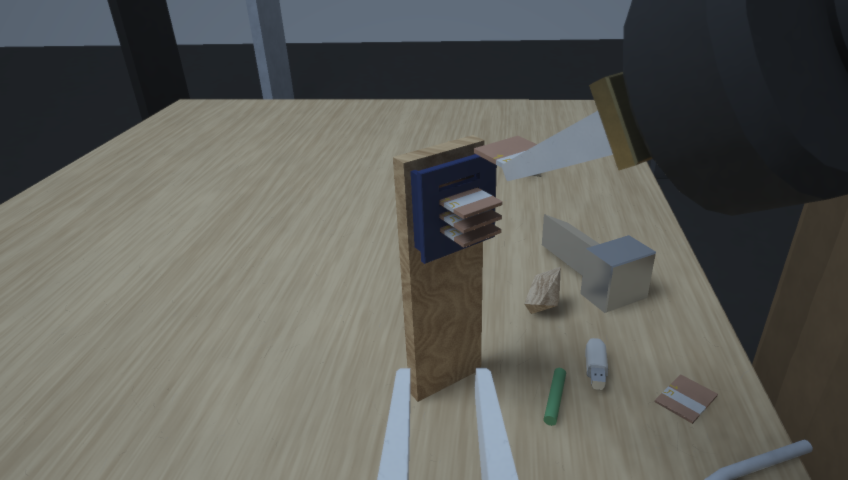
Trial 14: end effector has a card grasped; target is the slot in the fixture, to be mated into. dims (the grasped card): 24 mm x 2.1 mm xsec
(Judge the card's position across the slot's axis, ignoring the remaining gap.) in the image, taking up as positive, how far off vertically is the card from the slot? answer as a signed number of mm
+23.3 mm
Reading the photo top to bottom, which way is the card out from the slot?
Toward the top
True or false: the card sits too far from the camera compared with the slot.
False
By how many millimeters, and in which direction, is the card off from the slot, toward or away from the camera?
16.5 mm toward the camera
